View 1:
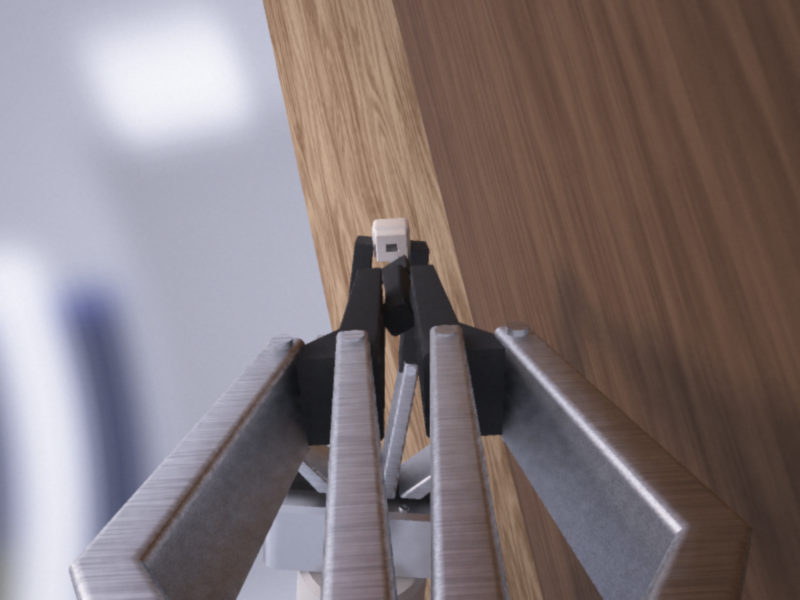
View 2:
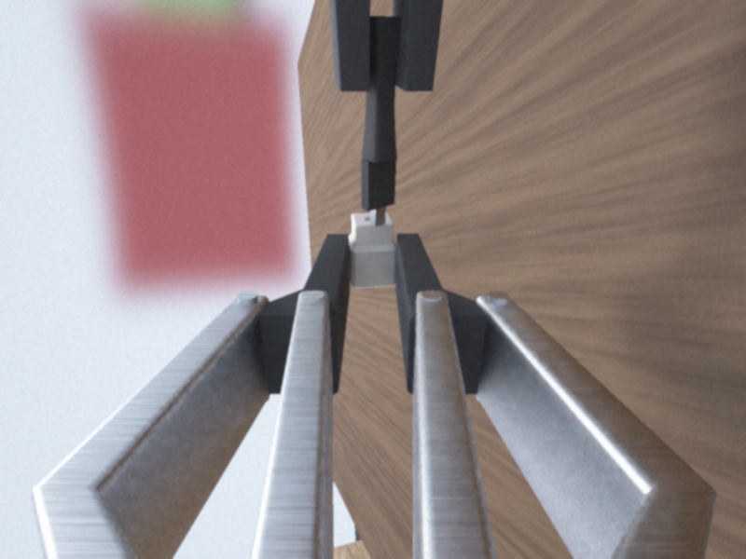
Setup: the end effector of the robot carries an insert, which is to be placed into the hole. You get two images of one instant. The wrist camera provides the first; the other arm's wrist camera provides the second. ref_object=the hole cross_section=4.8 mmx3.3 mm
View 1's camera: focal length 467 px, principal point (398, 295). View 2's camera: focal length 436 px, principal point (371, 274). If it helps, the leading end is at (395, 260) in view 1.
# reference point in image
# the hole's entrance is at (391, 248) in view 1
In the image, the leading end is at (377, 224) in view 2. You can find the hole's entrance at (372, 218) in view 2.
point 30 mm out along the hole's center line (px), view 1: (392, 272)
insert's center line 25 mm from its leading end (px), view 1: (396, 281)
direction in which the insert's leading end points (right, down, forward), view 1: [-0.02, -0.37, 0.93]
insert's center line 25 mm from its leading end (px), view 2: (379, 146)
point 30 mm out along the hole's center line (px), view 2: (373, 126)
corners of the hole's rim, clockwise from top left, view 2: (364, 217), (378, 216), (380, 220), (365, 220)
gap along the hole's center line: 0.0 cm
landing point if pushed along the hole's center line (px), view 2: (377, 224)
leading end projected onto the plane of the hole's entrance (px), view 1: (395, 260)
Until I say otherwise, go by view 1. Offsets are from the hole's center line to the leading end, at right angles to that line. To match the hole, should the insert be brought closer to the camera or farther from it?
Closer
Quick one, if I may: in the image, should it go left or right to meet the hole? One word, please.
left
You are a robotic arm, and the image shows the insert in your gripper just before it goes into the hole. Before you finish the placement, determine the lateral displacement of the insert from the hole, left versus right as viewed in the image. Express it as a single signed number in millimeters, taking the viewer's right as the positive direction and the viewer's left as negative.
+1 mm
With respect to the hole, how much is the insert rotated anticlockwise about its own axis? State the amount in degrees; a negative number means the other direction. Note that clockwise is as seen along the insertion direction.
29
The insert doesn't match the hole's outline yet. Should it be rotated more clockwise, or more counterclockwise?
It should be rotated more clockwise.
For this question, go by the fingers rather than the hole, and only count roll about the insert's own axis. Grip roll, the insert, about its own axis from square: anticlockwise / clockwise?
anticlockwise
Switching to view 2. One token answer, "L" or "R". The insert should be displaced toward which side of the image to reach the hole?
L
